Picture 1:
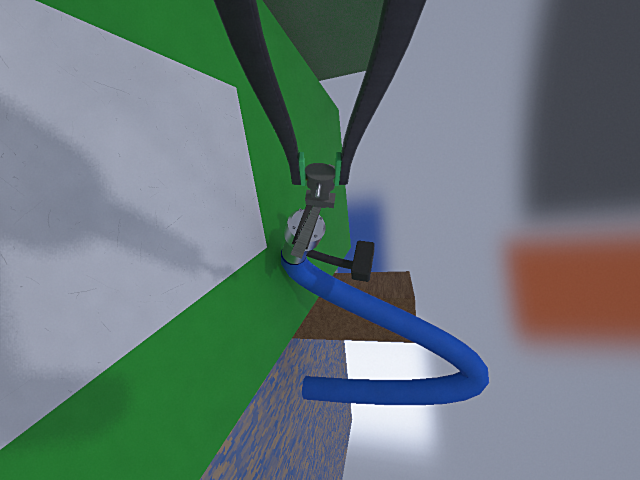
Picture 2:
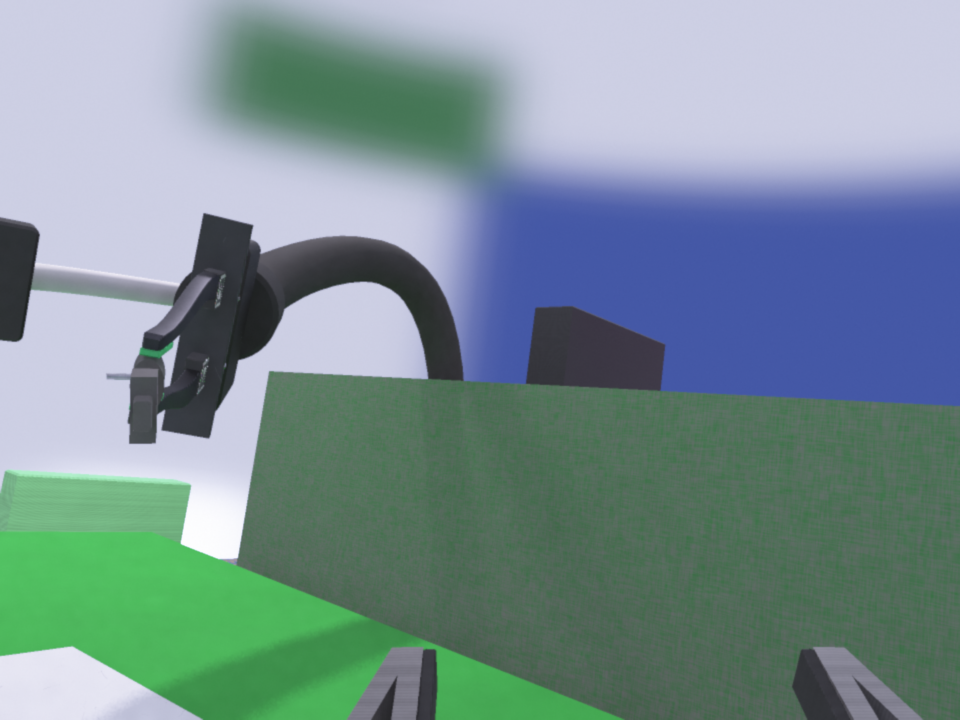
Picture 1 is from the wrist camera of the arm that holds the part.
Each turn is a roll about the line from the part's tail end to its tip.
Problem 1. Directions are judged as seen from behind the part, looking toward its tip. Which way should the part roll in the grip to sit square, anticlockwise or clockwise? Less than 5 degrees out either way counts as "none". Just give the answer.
anticlockwise
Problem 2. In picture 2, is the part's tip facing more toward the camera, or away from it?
toward
